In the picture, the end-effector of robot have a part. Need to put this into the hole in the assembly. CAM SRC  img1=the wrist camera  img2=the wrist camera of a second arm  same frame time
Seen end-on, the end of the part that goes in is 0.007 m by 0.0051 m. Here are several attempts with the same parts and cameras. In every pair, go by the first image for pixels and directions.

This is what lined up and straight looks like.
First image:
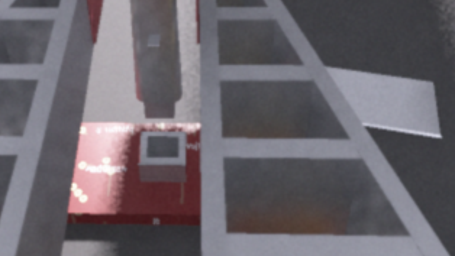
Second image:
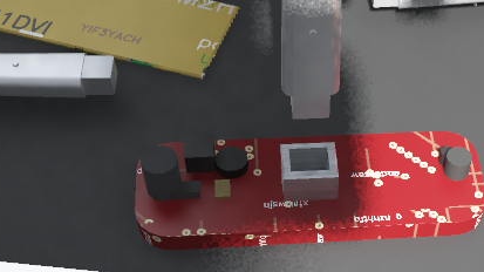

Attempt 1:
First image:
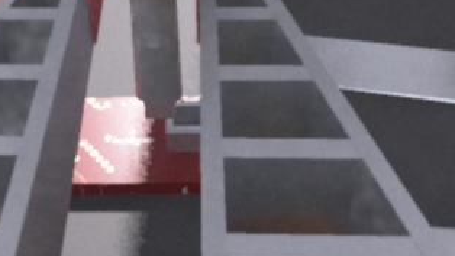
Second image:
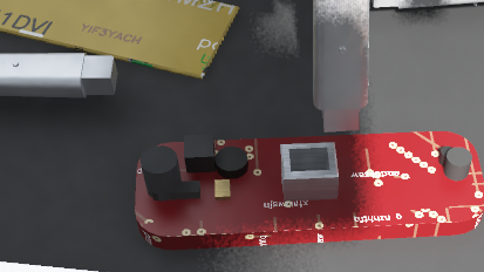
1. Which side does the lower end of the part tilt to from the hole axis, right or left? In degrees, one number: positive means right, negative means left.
-2
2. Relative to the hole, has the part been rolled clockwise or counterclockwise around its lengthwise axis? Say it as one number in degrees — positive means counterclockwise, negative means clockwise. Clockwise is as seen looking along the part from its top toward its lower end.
0
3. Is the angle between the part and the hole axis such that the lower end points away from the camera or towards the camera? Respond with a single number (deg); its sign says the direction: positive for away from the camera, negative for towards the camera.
2
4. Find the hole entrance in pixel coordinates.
[189, 115]
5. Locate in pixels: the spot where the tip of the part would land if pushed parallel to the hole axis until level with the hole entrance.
[162, 128]

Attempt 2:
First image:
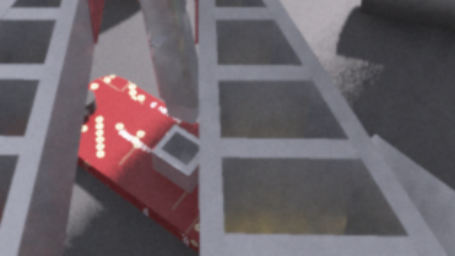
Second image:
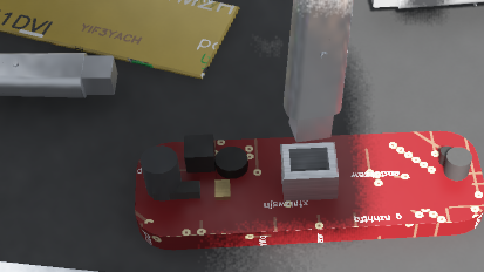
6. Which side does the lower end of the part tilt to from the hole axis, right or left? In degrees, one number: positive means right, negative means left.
4
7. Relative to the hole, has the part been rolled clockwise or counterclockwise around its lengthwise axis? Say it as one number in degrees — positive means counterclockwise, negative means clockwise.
11
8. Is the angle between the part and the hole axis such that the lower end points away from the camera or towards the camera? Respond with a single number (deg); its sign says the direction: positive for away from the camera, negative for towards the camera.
-1
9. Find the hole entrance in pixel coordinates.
[181, 148]
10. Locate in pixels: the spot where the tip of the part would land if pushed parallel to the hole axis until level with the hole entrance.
[188, 141]

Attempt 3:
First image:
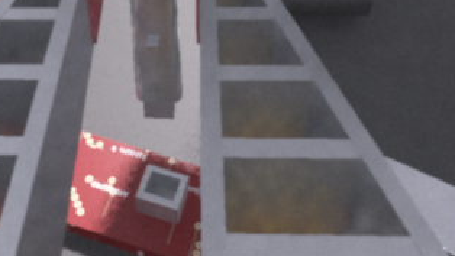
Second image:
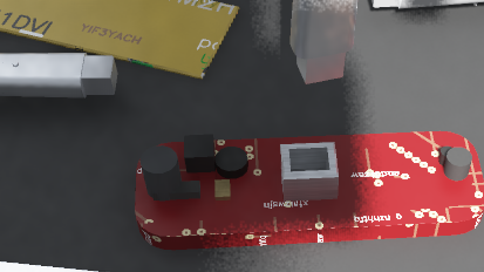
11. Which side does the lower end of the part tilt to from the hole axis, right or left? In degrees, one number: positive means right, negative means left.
2
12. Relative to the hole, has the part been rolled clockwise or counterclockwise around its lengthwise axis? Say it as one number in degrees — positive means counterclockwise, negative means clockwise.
14
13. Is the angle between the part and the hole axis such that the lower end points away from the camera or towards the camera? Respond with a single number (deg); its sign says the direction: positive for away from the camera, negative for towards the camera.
-2
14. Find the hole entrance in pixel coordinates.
[162, 185]
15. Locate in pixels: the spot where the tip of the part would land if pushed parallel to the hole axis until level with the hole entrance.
[161, 172]

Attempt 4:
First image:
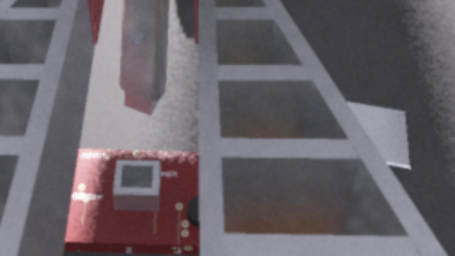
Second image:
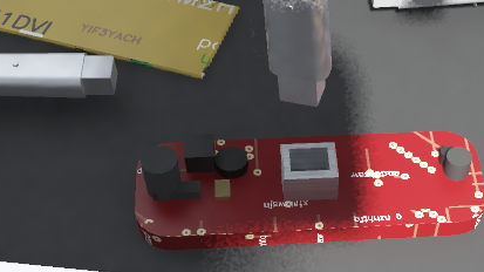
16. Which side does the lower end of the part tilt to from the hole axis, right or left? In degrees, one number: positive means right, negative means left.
-3
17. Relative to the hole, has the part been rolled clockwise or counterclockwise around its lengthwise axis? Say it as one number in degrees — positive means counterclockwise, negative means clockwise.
-20
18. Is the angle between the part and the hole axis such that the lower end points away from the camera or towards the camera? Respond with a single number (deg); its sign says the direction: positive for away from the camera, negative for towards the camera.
2
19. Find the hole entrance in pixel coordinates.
[137, 176]
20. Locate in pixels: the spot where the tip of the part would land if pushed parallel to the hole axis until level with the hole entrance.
[145, 159]

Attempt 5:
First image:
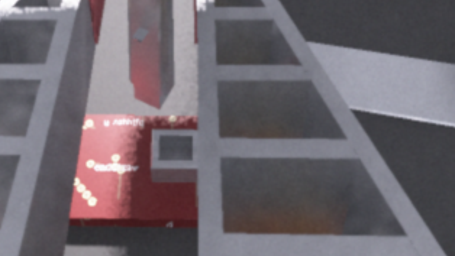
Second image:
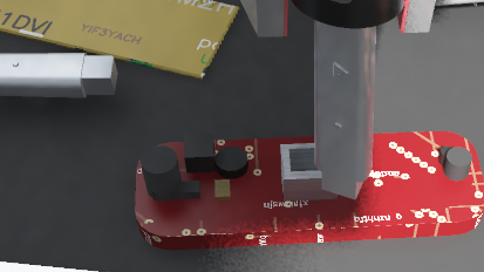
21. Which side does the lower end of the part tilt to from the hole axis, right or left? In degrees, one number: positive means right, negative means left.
-3
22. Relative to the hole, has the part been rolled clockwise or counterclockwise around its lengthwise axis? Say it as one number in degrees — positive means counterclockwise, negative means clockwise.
-26
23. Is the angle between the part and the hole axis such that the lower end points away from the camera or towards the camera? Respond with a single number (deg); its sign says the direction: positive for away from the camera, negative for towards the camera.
-3
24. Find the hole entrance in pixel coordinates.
[175, 147]
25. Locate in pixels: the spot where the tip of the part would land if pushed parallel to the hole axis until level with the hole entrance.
[153, 105]
